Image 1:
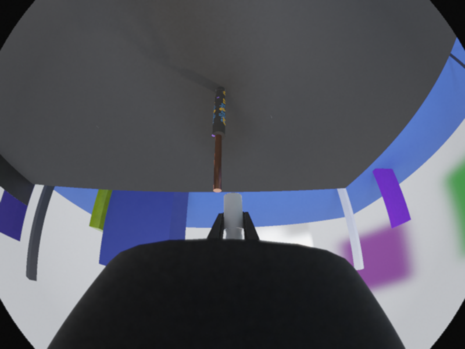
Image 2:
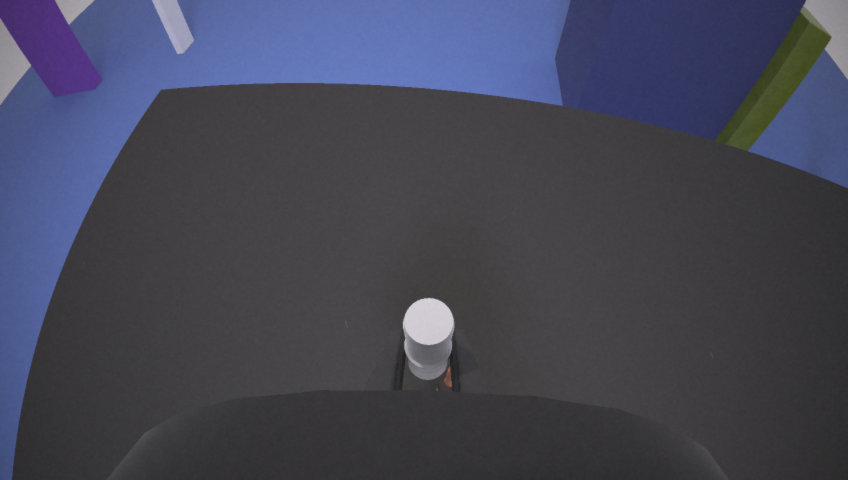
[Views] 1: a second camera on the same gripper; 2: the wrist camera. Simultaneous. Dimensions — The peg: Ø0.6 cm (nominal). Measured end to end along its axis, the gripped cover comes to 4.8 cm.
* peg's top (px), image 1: (217, 190)
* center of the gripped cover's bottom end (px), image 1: (232, 196)
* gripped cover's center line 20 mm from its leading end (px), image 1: (233, 223)
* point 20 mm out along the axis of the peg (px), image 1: (217, 216)
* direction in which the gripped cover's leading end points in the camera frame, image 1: [-0.03, -0.85, 0.52]
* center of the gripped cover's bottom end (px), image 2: (427, 360)
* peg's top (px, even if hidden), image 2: (460, 361)
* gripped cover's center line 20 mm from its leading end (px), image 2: (428, 348)
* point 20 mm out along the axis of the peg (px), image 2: (466, 349)
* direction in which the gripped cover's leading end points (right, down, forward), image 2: [0.00, 0.47, 0.88]
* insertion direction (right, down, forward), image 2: [0.00, 0.47, 0.88]
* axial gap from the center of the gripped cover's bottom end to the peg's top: 6 mm
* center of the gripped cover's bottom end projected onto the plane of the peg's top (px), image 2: (427, 363)
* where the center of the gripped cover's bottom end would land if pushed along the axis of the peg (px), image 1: (232, 189)
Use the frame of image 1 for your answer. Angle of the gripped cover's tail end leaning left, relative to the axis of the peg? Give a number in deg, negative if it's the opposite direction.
0.0
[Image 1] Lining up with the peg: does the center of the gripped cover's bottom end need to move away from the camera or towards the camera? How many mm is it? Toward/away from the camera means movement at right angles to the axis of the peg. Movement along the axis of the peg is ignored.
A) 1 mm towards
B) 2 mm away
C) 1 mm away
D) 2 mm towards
B
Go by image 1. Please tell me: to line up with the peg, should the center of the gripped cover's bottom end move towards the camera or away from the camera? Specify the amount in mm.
2 mm away
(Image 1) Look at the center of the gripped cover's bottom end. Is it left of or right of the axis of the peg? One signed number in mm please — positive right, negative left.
11
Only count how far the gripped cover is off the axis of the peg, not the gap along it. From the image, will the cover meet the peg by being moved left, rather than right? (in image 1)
Yes
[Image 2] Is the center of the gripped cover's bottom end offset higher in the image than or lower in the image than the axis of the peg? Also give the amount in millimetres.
1 mm lower
